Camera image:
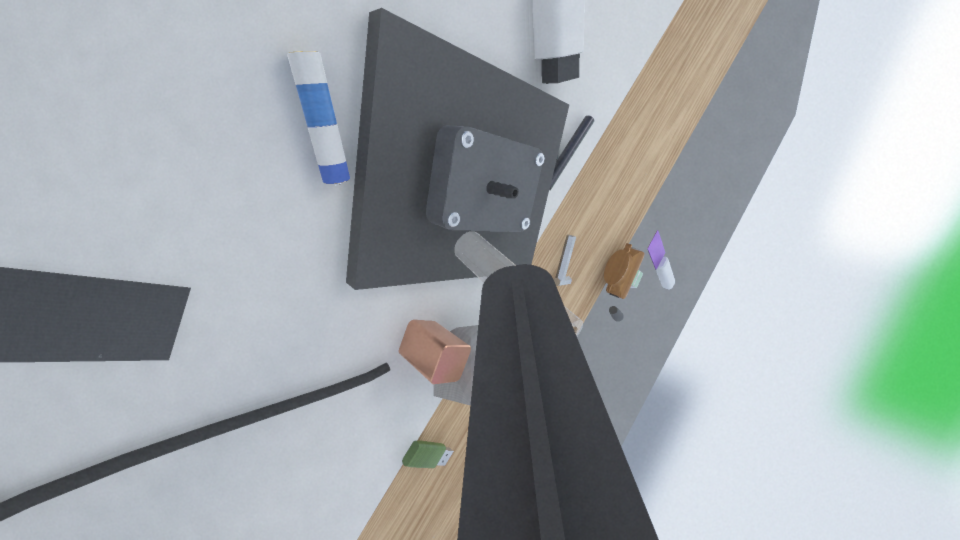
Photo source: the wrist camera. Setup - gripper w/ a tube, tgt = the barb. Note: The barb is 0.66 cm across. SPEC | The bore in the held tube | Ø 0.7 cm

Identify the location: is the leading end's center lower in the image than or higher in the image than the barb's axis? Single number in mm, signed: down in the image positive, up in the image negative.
25.9
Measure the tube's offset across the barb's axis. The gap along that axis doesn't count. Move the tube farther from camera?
Yes
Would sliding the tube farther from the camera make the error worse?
No
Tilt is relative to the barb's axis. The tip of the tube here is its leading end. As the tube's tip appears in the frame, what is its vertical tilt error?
Tip tilted up
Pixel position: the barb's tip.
x=515, y=193
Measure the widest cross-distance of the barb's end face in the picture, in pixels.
11 px
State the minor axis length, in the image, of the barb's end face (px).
7 px
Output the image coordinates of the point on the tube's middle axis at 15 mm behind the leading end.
x=491, y=267
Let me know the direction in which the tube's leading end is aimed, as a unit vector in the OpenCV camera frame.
[-0.58, -0.55, 0.60]
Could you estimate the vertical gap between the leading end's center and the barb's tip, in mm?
18.0 mm
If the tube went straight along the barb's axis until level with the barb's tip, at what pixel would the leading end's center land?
x=437, y=232
